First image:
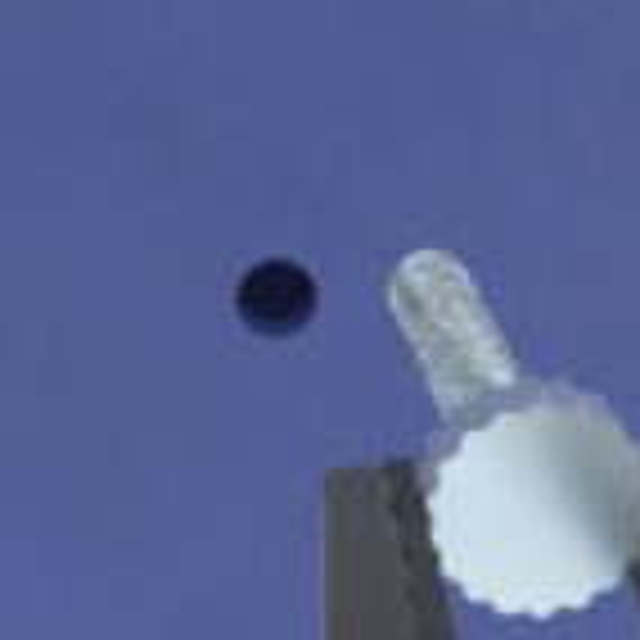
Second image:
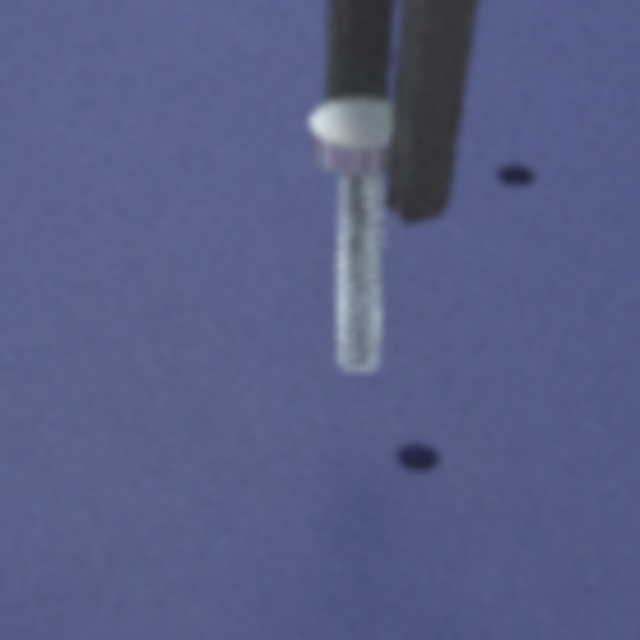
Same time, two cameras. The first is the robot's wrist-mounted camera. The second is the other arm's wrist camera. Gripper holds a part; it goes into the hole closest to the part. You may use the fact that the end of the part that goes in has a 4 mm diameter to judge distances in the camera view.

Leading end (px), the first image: [428, 287]
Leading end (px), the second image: [358, 362]
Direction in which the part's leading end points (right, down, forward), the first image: [-0.08, -0.33, 0.94]
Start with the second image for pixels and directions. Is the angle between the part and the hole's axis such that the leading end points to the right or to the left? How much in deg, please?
Right, 2°
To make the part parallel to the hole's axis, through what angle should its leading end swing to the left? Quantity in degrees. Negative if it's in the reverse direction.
2
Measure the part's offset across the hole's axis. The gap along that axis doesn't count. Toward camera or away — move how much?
4.4 mm toward the camera.
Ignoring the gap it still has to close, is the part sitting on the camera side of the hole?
No
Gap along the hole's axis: 7.6 mm
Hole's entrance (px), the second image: [417, 457]
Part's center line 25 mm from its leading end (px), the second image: [362, 134]
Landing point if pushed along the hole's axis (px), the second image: [355, 424]
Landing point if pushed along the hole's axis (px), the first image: [413, 236]
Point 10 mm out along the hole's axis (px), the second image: [423, 375]
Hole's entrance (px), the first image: [276, 298]
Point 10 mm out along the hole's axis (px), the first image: [288, 370]
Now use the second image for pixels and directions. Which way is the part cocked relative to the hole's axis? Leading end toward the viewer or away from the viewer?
Toward
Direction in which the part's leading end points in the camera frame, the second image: [0.01, 0.86, 0.51]
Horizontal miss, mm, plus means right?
-6.2 mm
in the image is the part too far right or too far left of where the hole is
too far left
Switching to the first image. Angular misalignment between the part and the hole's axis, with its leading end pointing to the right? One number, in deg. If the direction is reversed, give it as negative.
-4
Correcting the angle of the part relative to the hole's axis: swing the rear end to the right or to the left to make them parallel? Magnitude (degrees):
Left, 4°
